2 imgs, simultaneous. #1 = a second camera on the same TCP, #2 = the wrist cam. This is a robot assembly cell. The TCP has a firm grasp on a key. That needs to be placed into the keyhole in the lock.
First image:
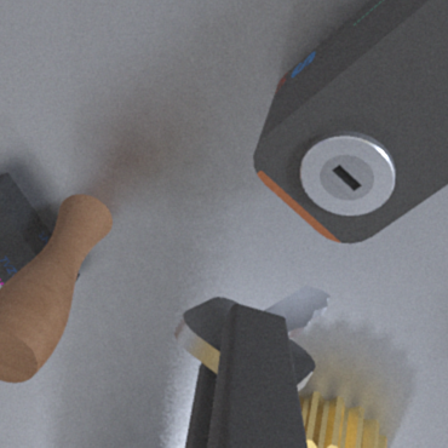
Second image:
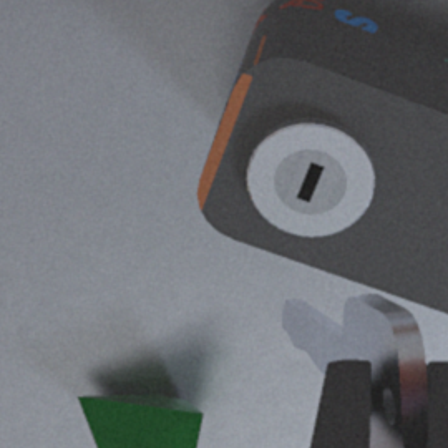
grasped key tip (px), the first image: (323, 296)
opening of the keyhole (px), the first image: (346, 177)
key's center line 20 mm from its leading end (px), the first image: (292, 318)
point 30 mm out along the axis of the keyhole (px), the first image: (334, 252)
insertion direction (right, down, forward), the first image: [0.19, -0.49, 0.85]
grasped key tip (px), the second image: (288, 320)
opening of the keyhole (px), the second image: (310, 182)
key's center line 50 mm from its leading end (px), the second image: (406, 407)
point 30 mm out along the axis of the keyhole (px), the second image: (295, 269)
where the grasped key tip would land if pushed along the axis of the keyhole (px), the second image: (312, 178)
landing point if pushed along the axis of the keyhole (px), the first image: (344, 175)
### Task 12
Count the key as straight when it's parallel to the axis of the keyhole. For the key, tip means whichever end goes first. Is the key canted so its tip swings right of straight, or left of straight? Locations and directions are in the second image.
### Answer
Left
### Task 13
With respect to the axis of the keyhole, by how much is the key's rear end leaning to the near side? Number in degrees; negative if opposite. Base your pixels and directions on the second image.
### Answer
26
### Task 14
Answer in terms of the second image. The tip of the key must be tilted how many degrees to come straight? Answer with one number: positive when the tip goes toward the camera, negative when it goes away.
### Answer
+26°
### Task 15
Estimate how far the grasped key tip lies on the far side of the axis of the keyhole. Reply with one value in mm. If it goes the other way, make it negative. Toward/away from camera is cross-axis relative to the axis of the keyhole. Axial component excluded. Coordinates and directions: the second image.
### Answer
-1
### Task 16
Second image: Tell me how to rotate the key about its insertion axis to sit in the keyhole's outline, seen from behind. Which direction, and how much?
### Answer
Clockwise, 21 degrees
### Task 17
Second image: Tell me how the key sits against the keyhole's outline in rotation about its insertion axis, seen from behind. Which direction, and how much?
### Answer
Counterclockwise, 21 degrees
